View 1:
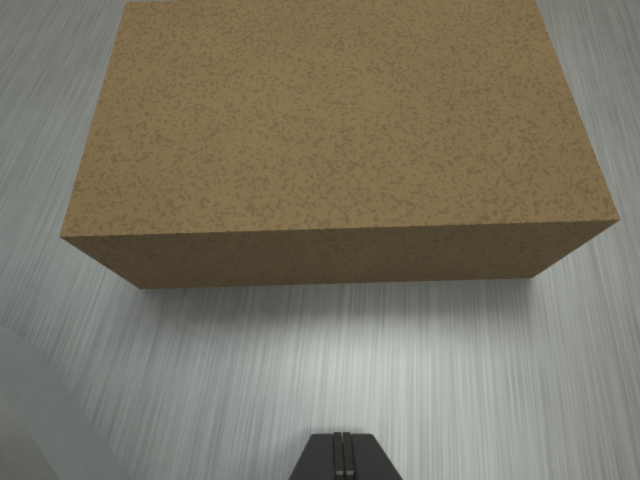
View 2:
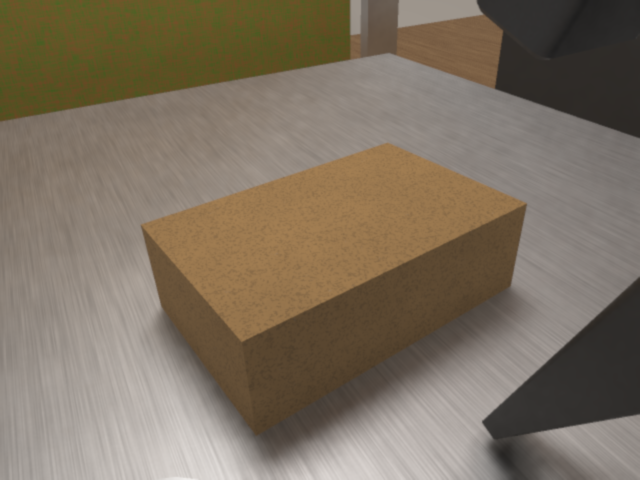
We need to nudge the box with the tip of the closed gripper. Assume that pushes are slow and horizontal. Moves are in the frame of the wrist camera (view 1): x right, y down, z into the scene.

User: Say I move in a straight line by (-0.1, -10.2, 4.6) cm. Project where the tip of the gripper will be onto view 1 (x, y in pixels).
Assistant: (333, 144)

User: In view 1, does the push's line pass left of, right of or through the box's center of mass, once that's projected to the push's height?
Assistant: Through it

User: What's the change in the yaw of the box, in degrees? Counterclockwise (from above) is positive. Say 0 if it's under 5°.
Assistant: 0

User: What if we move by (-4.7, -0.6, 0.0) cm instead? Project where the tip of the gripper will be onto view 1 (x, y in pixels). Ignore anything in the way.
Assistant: (188, 422)

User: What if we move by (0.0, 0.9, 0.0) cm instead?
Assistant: (341, 473)
